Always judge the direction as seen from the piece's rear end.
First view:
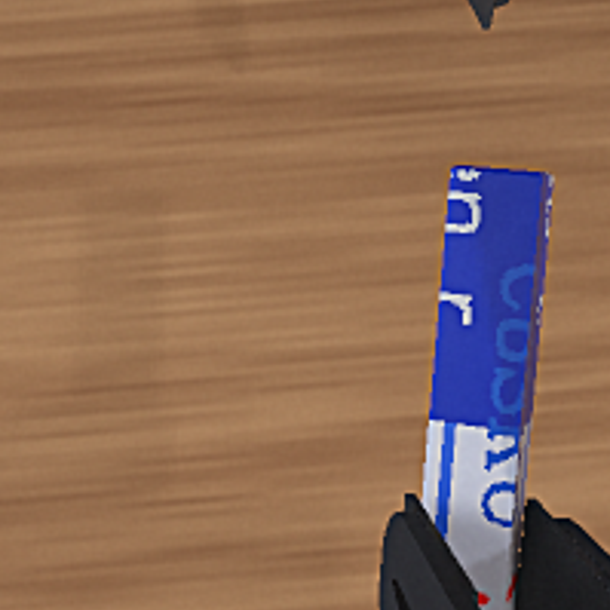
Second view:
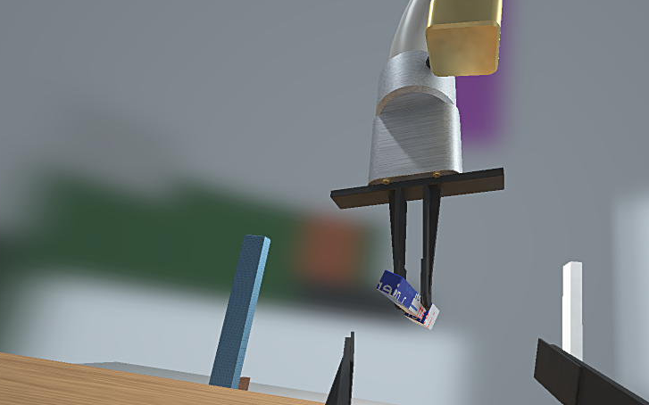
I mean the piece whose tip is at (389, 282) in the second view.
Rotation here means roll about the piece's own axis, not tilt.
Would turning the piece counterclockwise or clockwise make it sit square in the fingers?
clockwise
